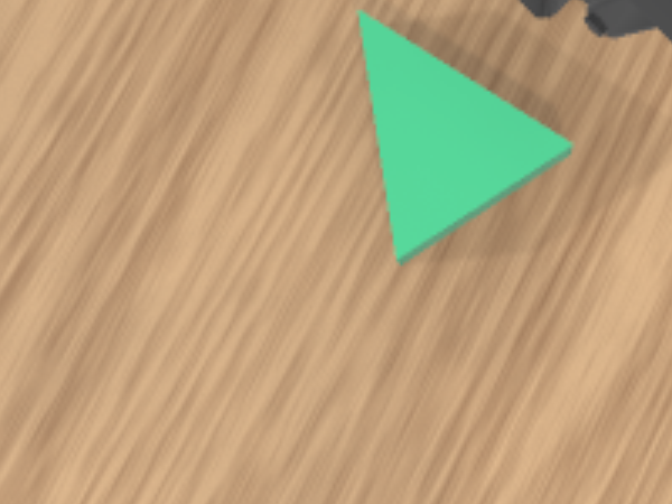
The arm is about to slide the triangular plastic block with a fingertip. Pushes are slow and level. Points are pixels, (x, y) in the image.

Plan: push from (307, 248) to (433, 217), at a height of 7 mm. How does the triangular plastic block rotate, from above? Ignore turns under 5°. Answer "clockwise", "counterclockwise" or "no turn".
counterclockwise
